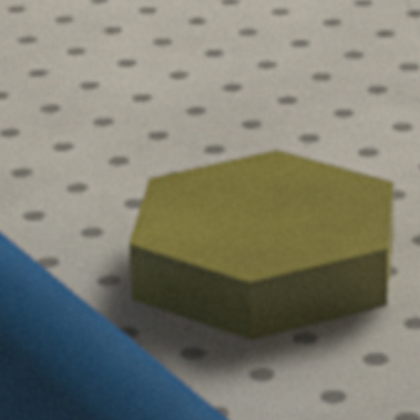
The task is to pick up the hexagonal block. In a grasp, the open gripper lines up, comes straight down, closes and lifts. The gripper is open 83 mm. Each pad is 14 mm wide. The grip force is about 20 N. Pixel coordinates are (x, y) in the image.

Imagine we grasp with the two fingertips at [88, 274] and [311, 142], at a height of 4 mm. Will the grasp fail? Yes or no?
Yes
